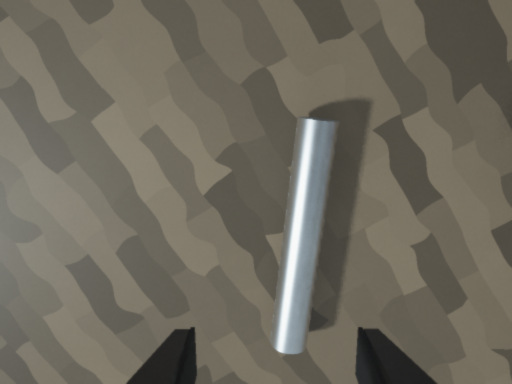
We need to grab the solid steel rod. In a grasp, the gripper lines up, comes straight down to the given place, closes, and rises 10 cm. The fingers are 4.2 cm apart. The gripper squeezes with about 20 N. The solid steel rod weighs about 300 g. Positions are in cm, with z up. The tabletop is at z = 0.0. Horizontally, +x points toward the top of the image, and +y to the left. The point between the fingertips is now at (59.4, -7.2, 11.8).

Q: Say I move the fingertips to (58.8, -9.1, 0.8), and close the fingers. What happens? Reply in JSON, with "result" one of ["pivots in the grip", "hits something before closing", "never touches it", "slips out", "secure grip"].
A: {"result": "secure grip"}

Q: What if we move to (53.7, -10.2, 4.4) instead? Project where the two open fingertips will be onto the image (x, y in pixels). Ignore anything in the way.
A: (289, 362) and (380, 362)

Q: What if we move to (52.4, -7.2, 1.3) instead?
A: (228, 348) and (306, 348)

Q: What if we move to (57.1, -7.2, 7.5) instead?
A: (214, 334) and (327, 334)

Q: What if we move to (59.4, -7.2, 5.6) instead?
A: (218, 258) and (322, 258)

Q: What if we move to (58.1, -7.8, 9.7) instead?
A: (227, 346) and (359, 346)

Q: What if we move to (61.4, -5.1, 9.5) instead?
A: (137, 246) and (275, 246)
